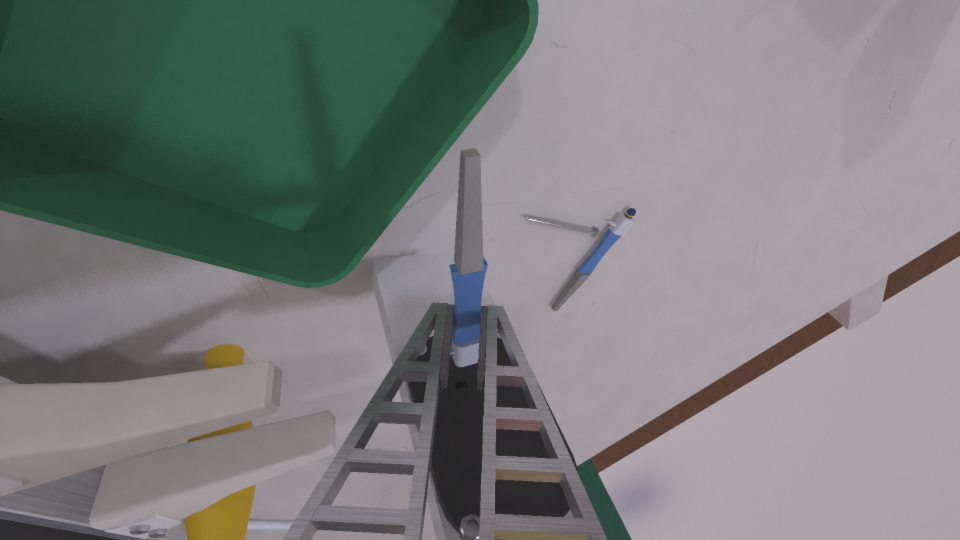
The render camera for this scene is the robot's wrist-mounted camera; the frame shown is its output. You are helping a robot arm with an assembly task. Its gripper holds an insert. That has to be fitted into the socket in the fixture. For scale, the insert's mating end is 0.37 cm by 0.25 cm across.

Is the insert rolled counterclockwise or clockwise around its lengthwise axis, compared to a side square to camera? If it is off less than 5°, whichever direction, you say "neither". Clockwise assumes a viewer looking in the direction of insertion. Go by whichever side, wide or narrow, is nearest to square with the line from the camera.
Counterclockwise
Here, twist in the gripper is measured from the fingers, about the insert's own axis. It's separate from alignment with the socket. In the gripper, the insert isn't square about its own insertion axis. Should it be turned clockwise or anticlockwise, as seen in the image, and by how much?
clockwise, 22°
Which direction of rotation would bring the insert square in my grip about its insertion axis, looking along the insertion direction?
Clockwise
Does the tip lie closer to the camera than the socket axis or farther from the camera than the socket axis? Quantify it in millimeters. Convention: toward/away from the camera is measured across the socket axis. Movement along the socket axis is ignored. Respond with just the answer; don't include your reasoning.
Farther, 0.1 mm
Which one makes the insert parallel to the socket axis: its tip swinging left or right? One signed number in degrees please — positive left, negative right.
8
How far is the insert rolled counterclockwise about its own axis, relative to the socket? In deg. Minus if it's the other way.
0
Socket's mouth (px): [461, 385]
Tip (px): [466, 365]
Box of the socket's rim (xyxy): [454, 380, 468, 391]
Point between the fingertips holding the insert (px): [467, 309]
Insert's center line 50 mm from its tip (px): [468, 243]
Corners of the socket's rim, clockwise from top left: [454, 383], [465, 380], [468, 388], [456, 391]
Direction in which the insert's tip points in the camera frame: [-0.03, 0.73, 0.68]
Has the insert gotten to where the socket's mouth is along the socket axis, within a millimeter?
No
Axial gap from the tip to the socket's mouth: 11.4 mm
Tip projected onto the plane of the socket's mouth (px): [461, 385]
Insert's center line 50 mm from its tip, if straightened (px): [500, 246]
